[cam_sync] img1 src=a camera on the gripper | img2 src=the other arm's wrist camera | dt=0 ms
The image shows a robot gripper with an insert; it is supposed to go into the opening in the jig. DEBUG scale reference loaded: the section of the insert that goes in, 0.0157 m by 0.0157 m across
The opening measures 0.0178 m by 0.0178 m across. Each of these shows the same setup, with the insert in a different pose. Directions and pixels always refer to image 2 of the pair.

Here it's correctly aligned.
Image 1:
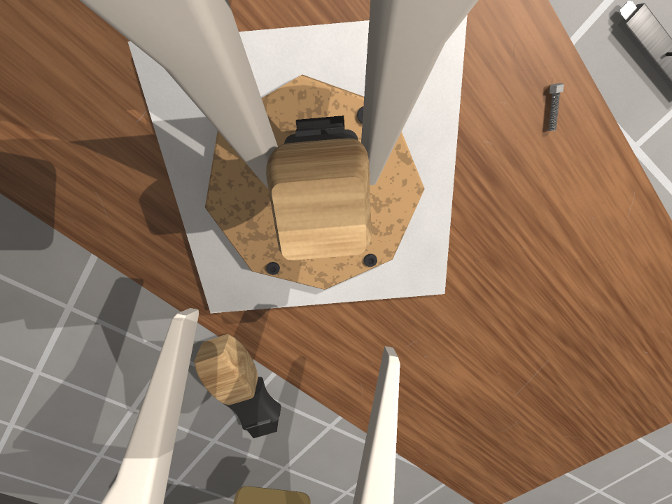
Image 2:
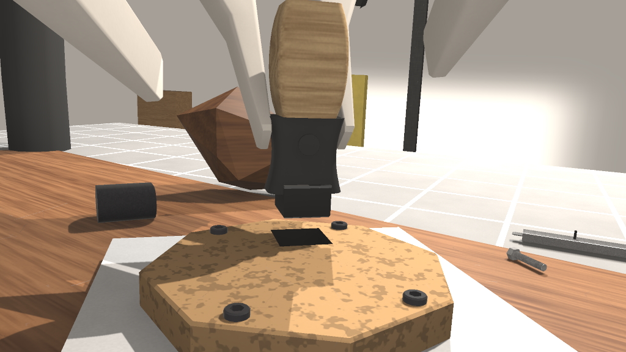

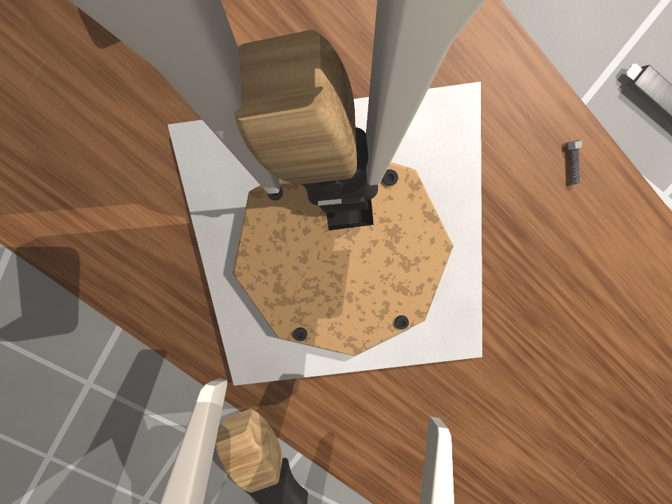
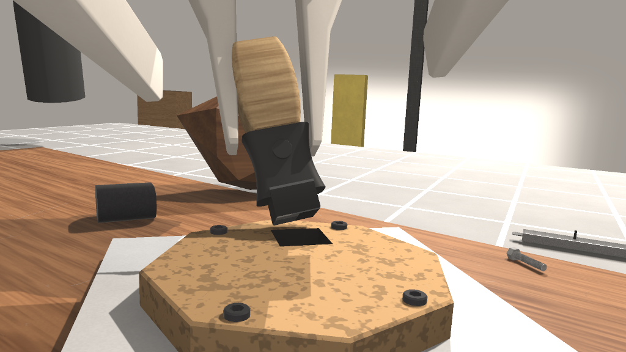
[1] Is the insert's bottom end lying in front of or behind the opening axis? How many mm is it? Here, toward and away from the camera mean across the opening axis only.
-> 6 mm behind

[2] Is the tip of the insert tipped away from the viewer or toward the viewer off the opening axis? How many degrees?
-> 25 degrees toward
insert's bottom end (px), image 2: (296, 217)
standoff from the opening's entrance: 5 mm

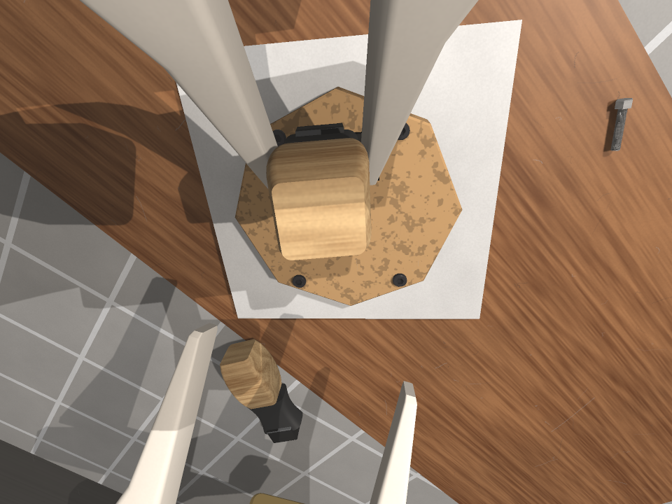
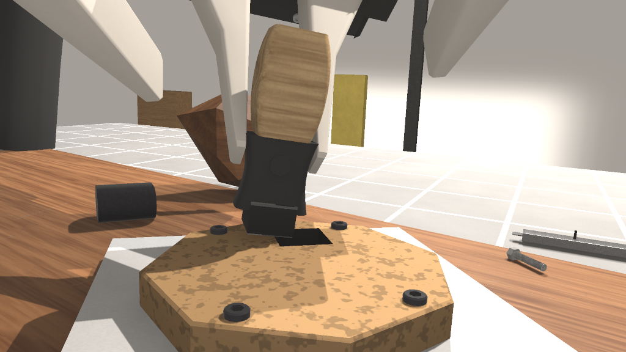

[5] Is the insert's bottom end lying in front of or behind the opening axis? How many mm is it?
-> 2 mm behind

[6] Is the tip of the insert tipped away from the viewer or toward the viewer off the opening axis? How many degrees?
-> 2 degrees toward
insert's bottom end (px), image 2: (266, 229)
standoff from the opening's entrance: 2 mm
